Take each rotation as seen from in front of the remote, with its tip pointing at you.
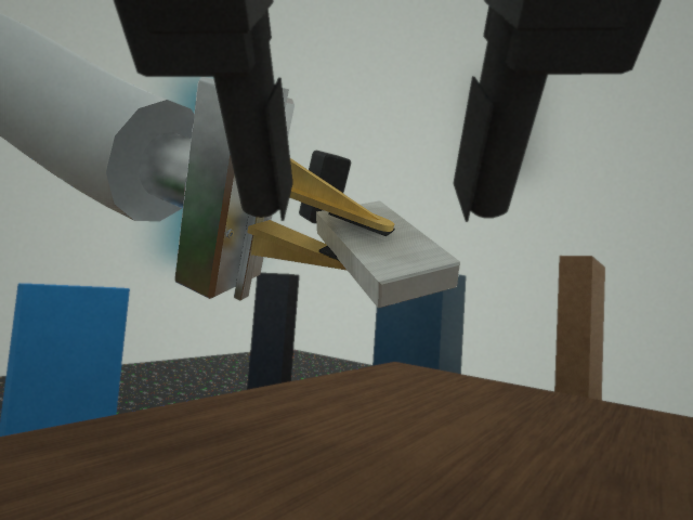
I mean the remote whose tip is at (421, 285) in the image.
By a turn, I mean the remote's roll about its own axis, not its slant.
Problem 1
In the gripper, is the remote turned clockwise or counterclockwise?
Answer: counterclockwise
